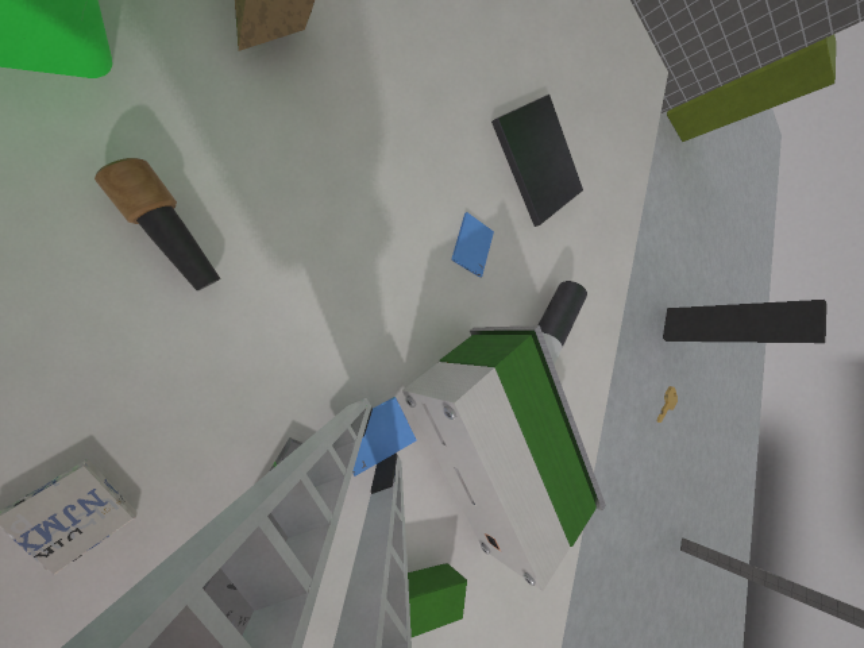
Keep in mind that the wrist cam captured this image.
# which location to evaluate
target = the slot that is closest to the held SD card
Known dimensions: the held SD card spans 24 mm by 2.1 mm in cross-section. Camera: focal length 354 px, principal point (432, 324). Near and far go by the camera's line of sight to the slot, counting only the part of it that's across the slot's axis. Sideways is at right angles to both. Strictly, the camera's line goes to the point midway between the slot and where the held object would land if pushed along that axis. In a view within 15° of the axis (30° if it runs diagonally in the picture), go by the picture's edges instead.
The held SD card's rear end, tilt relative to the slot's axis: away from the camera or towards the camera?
away

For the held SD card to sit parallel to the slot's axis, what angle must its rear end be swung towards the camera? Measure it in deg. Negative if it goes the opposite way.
17

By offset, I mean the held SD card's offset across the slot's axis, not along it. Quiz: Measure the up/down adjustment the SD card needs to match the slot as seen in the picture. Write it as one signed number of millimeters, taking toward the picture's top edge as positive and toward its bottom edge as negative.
-11 mm

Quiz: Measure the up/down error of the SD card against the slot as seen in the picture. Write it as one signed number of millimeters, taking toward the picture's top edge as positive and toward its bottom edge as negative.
+11 mm

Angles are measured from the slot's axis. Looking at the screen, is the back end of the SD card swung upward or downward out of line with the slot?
upward

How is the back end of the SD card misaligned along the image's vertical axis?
Tilted up
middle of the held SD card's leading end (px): (406, 418)
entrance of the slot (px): (434, 424)
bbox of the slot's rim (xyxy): [421, 403, 446, 446]
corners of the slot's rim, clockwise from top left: (421, 403), (425, 404), (446, 446), (442, 444)
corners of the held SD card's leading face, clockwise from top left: (395, 396), (396, 397), (417, 440), (415, 438)
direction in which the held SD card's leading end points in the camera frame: [0.87, -0.44, 0.21]
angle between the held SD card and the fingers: 71°
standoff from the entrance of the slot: 11 mm
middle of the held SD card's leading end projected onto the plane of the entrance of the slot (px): (423, 404)
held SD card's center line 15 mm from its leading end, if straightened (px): (380, 439)
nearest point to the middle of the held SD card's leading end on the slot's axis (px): (417, 439)
